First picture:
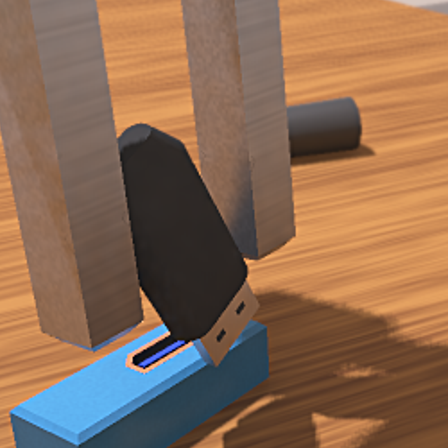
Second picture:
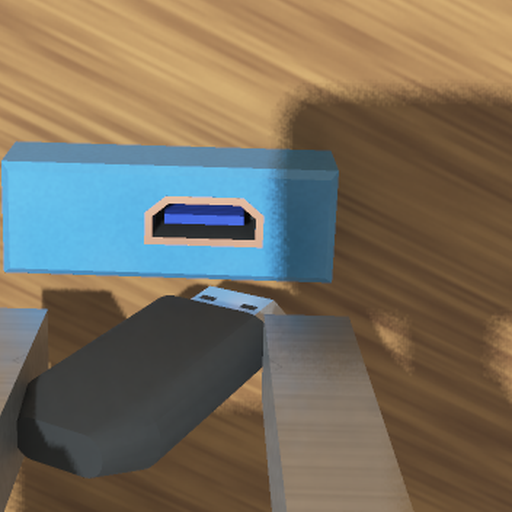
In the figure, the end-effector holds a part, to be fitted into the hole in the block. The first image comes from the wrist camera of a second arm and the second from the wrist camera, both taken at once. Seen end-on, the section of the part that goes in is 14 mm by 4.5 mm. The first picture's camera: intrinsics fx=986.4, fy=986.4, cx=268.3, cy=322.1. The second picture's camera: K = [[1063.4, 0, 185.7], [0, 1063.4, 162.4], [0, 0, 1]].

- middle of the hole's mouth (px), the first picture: (163, 348)
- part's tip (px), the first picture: (229, 333)
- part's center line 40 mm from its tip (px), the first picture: (132, 168)
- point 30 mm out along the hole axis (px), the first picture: (146, 189)
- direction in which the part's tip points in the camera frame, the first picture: [0.32, 0.61, 0.73]
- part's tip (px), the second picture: (241, 307)
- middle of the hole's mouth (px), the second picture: (204, 221)
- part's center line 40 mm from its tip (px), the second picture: (76, 432)
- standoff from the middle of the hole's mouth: 3.9 mm
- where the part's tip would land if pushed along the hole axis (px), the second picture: (241, 296)
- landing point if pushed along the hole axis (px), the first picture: (230, 352)
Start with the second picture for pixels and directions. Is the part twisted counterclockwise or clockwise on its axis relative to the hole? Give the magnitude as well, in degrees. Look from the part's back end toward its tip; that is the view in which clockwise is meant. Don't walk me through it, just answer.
counterclockwise, 1°
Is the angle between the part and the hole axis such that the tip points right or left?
right
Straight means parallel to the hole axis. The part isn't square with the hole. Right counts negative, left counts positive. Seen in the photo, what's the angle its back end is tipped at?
27°
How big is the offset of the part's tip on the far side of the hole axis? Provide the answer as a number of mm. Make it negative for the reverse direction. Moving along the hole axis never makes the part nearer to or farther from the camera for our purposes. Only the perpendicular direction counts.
+11.3
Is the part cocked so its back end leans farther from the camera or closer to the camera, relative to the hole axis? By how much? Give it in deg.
closer, 1°
